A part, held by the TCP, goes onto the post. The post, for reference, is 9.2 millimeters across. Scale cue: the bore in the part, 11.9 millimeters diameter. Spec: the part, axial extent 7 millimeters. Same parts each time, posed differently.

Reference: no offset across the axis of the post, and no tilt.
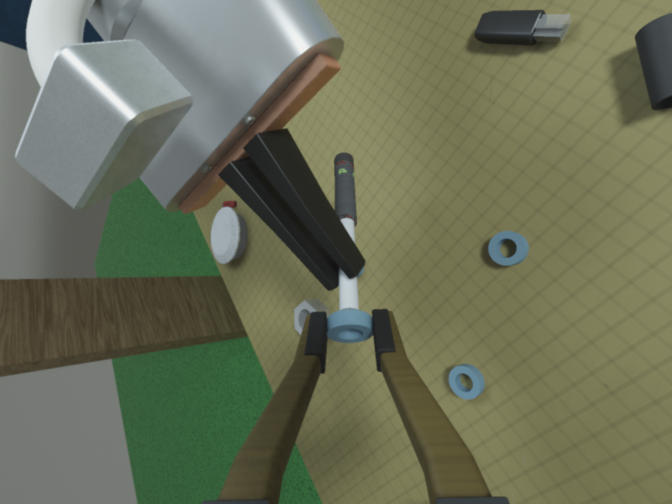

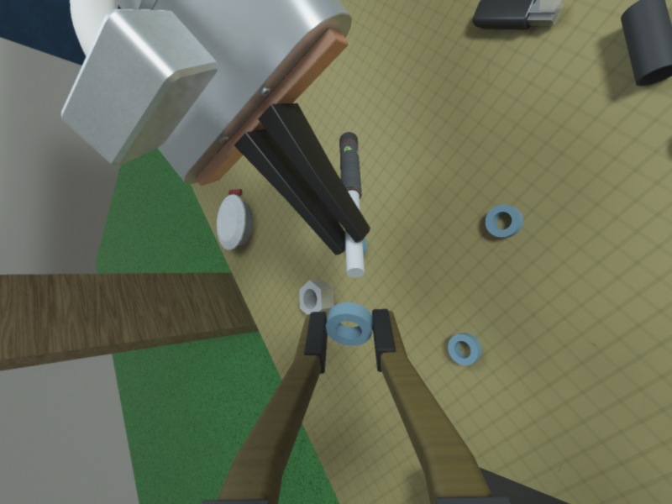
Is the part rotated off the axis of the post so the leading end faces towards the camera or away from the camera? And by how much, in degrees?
18° away
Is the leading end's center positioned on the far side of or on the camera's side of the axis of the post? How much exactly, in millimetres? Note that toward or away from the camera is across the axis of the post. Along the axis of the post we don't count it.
0 mm
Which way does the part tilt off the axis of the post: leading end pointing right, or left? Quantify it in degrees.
8° right
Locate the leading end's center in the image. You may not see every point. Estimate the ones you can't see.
[350, 318]
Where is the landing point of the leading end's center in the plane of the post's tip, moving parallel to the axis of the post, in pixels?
[348, 273]

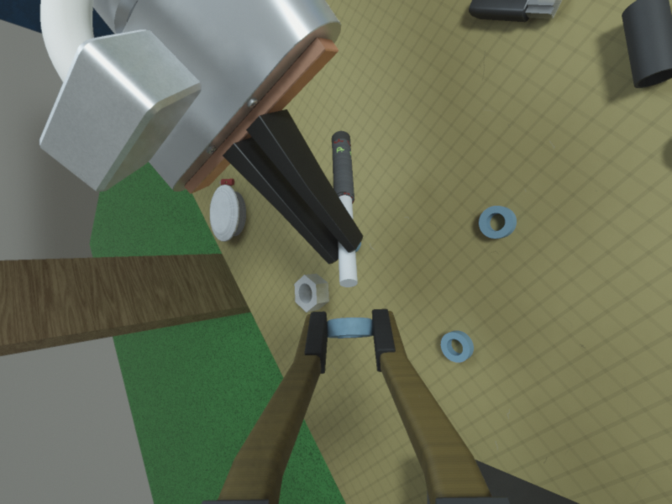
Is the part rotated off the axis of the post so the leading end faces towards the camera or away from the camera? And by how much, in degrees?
14° towards
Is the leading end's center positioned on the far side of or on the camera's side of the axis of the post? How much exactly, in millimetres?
5 mm to the camera's side
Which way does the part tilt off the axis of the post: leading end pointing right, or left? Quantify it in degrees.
1° right
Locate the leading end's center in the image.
[349, 320]
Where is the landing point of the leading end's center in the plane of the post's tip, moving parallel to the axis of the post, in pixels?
[347, 278]

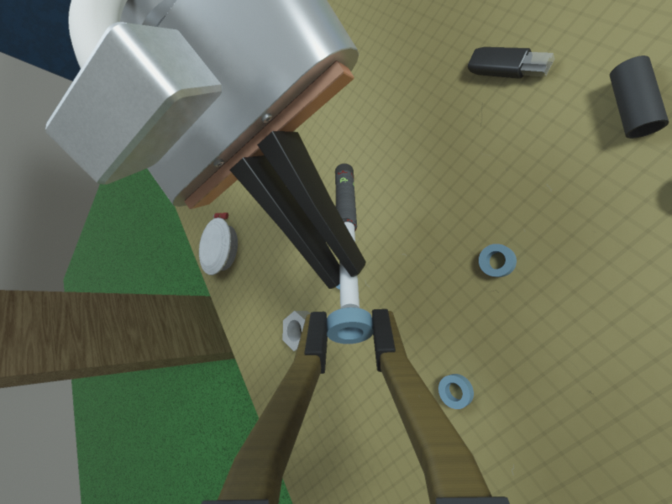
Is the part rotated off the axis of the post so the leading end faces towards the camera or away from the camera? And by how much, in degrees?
0°
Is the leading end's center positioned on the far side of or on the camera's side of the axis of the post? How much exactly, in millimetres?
2 mm to the camera's side
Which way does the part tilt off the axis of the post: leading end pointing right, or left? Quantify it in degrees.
2° left
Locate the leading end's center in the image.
[349, 319]
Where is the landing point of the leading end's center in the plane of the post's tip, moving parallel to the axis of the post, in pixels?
[348, 306]

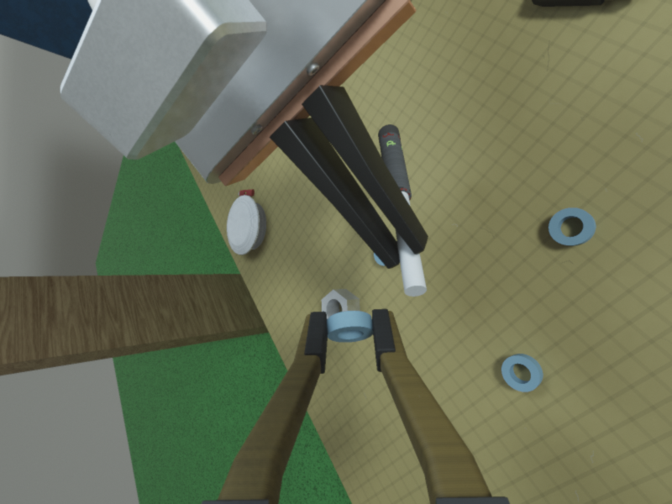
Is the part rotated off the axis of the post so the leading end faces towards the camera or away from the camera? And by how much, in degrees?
4° towards
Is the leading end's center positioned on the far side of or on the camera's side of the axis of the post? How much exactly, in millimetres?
16 mm to the far side
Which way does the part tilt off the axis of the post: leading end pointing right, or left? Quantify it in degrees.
3° left
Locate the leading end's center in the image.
[349, 319]
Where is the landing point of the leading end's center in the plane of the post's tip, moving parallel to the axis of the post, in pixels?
[348, 313]

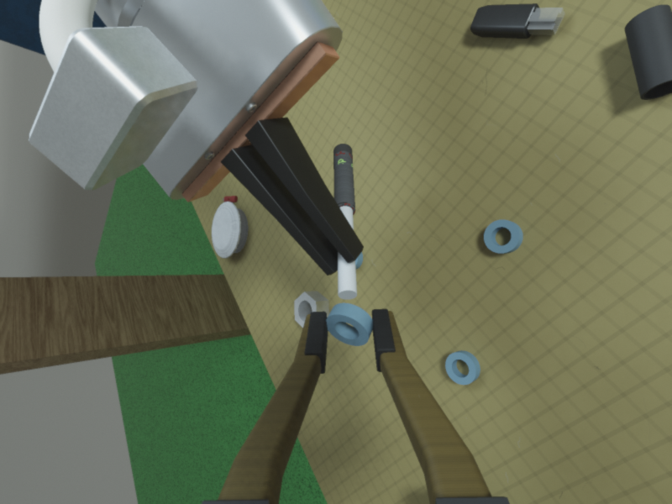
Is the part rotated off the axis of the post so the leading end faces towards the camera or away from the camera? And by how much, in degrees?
13° away
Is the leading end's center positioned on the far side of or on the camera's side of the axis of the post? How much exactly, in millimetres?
0 mm
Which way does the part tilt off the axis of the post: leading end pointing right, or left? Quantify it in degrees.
23° right
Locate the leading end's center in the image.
[352, 318]
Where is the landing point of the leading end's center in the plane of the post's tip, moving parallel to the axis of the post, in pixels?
[351, 295]

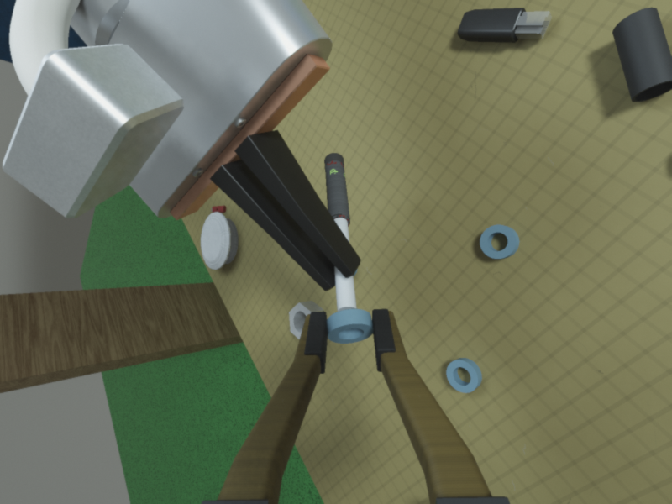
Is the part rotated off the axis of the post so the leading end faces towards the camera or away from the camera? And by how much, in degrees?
0°
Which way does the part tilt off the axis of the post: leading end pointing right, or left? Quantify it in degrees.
3° left
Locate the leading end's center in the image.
[348, 319]
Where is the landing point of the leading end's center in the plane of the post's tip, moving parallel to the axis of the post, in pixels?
[347, 311]

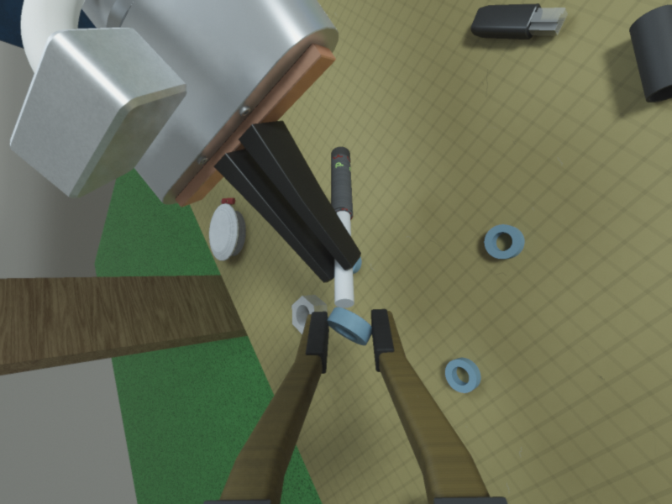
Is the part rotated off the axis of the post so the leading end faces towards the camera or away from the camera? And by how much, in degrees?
9° towards
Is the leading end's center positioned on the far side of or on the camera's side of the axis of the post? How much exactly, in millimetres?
2 mm to the far side
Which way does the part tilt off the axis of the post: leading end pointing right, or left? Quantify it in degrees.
31° right
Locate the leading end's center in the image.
[353, 319]
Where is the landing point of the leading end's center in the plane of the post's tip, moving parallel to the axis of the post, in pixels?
[353, 305]
